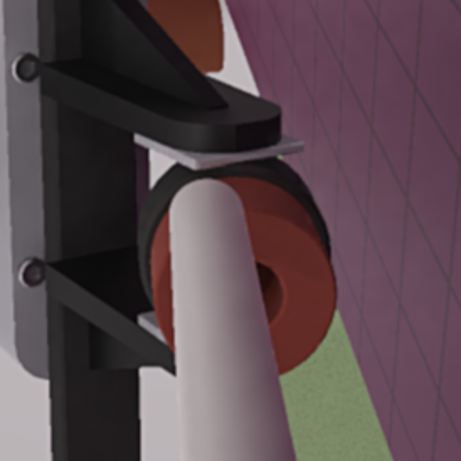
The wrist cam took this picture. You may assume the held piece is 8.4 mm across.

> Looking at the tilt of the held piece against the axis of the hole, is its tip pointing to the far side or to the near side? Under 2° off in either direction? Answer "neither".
neither
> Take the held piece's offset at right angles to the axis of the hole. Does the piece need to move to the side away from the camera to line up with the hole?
Yes
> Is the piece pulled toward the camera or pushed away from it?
pulled
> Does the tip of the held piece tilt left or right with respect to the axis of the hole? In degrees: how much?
2° right
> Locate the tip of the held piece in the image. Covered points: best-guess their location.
(206, 214)
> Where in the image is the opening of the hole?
(246, 297)
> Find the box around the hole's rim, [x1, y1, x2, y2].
[208, 261, 283, 333]
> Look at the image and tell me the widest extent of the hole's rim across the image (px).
76
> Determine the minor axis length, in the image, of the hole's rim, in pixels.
71
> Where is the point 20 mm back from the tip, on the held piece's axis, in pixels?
(215, 284)
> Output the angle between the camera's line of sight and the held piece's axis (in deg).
20
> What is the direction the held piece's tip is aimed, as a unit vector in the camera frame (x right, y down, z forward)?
[-0.02, -0.18, 0.98]
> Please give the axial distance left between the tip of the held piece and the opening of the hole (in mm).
5
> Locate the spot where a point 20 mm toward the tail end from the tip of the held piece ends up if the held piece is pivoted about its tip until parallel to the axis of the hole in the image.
(220, 279)
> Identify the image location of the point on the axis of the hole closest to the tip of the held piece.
(250, 313)
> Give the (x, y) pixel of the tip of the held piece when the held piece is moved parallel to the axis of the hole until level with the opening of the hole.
(203, 202)
